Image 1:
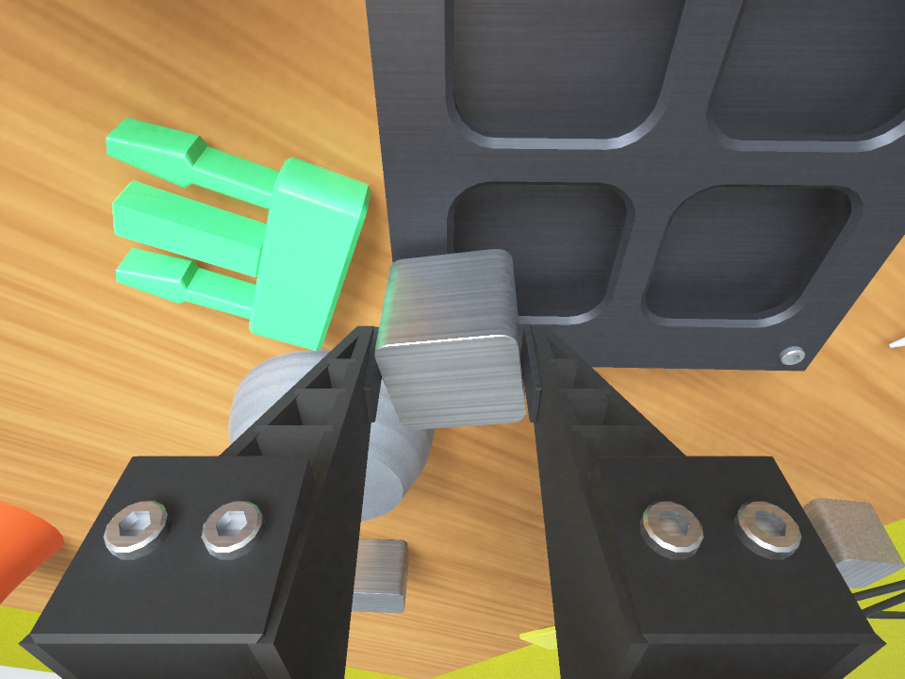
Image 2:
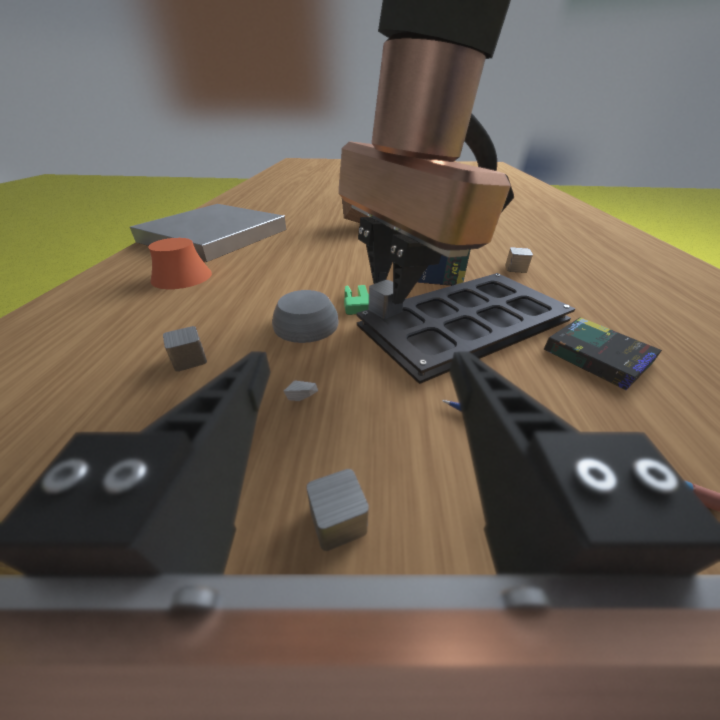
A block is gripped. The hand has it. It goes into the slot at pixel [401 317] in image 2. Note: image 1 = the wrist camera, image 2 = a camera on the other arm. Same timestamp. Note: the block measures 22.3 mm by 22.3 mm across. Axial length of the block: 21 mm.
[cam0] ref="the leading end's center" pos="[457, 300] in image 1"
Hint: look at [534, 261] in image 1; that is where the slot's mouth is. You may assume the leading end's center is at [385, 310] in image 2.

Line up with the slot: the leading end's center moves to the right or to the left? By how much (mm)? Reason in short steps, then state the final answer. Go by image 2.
Leading end at [385, 310], slot at [401, 317]
Gap along the axis ≈ 2.6 mm
Pushed straight in, it lands at [385, 312]
Its miss has a component of 17.2 px to the left
Scale that way ≈ 1.18 px/mm
Offset = 17.2 / 1.18 = 14.6 mm
Answer: 14.6 mm right
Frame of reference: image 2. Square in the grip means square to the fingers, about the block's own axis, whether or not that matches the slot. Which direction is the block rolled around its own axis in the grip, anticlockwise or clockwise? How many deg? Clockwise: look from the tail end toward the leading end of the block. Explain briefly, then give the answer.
Across its leading end, its midline runs from [375, 314] to [394, 306]
Square in the fingers, that would run from [374, 313] to [396, 307]
So it's rolled about 9° anticlockwise
Answer: 9° anticlockwise
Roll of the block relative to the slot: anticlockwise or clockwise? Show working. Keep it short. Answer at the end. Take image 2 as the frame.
Across its leading end, its midline runs from [375, 314] to [394, 306]
Matched to the slot, that would run from [374, 313] to [396, 307]
So it's rolled about 9° anticlockwise
Answer: anticlockwise
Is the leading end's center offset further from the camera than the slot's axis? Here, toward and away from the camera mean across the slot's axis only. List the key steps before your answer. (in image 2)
Image 2: leading end at [385, 310], slot at [401, 317]
Image 1: leading end at [457, 300], slot at [534, 261]
Let g be the gap along the axis, d the offset away from image 2's camera, and s the offset to the right in image 2
s ≈ -14.5 mm
In image 2 it looks 5.3 mm out along the axis: 0.86 g + 0.51 d + 0.02 s = 5.3
In image 1 it looks 5.1 mm out along the axis: 0.62 g - 0.6 d - 0.51 s = 5.1
Solving: g = 2.6 mm, d = 6.5 mm
Answer: yes
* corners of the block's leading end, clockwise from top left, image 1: [386, 260], [511, 246], [520, 335], [412, 345]
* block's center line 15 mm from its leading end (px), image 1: [455, 359]
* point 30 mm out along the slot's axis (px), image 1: [551, 390]
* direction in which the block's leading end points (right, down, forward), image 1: [0.03, -0.72, 0.69]
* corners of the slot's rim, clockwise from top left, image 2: [377, 314], [405, 306], [427, 321], [397, 331]
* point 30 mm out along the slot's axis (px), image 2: [405, 284]
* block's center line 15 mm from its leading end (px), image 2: [386, 294]
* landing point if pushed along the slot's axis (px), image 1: [457, 291]
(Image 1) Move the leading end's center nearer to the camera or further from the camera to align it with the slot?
nearer
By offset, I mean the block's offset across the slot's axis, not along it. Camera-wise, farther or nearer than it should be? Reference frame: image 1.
Farther
